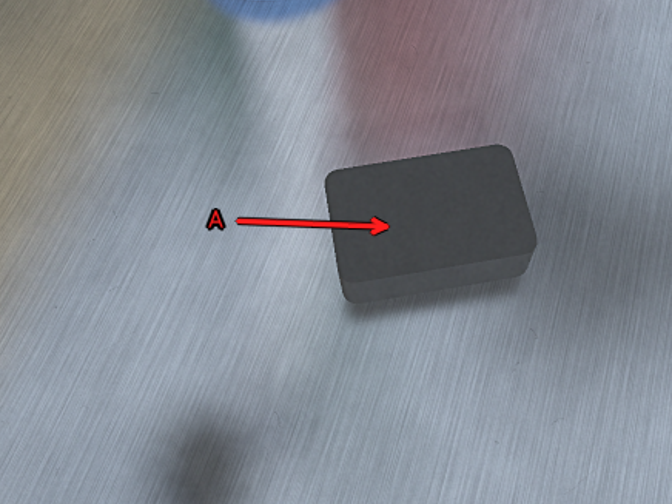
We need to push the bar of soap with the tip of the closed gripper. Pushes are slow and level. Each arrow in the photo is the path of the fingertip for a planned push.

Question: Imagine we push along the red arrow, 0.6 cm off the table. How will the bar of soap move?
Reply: It slides along with almost no turn.
